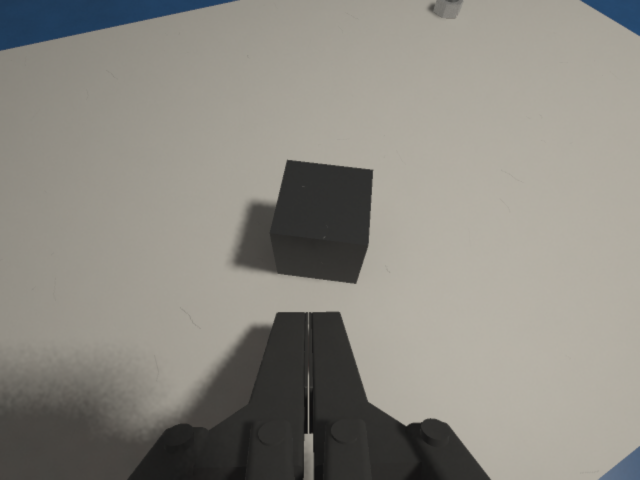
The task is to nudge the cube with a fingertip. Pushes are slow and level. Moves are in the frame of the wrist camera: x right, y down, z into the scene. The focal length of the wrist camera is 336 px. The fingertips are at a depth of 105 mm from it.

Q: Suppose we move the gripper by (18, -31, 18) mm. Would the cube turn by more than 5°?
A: Yes
